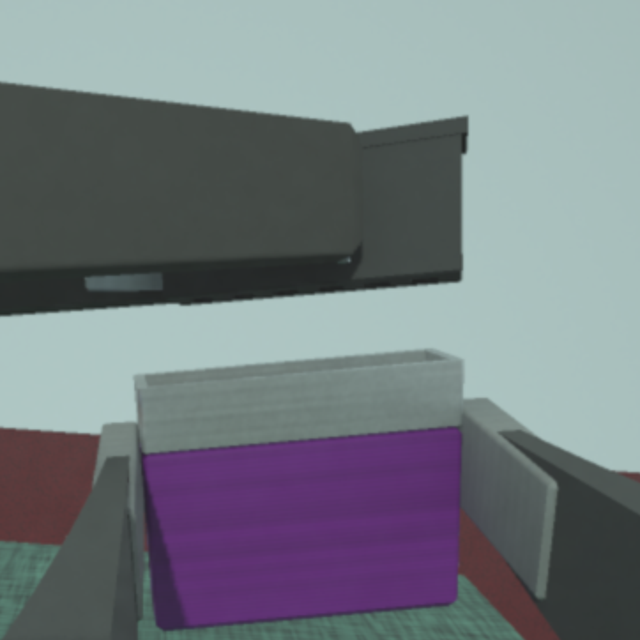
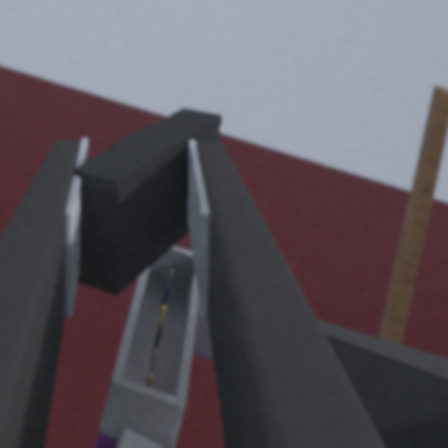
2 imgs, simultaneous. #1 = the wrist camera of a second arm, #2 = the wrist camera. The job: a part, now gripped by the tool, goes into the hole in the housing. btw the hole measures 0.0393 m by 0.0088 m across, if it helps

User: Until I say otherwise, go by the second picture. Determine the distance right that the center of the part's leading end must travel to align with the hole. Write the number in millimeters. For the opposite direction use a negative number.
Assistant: +5
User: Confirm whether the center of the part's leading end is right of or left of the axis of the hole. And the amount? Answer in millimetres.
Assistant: left, 5 mm
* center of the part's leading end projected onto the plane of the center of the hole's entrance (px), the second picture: (141, 289)
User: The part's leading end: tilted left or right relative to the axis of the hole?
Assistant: right
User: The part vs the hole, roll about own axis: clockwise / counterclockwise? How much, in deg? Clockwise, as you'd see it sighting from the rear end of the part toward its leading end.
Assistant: clockwise, 22 degrees
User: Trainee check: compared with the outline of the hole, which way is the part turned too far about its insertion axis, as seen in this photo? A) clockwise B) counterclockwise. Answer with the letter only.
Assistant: A
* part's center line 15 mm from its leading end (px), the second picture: (154, 159)
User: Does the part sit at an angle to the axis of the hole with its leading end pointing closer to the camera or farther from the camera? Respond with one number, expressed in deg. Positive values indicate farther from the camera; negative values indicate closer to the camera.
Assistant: -3
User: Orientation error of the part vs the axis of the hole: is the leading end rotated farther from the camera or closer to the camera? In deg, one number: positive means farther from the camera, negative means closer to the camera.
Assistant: -3
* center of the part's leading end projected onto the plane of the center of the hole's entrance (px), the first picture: (309, 360)
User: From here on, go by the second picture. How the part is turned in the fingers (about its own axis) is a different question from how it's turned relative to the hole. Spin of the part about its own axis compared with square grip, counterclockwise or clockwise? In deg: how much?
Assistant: clockwise, 30 degrees
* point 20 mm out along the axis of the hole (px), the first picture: (287, 211)
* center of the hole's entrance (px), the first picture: (291, 367)
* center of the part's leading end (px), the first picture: (308, 290)
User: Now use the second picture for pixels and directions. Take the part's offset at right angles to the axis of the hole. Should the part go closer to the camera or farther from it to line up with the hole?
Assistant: Closer
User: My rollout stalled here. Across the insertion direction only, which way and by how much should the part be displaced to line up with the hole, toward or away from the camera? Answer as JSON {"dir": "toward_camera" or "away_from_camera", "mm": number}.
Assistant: {"dir": "toward_camera", "mm": 4}
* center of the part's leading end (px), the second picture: (153, 241)
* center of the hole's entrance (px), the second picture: (164, 309)
